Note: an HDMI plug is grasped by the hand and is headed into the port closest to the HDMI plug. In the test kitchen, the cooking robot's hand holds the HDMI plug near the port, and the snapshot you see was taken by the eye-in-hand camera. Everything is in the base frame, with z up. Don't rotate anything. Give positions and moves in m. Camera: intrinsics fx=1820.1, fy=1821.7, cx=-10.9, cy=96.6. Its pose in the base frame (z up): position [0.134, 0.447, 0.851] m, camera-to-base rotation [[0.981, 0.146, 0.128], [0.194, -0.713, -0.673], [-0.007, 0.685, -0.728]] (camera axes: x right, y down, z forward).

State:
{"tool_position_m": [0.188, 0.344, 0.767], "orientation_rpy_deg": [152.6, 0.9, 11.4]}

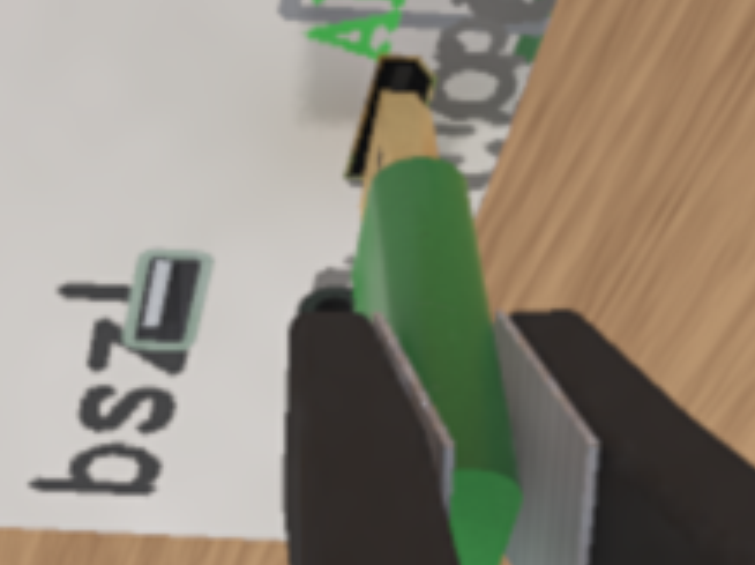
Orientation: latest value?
[152.6, 0.9, 11.4]
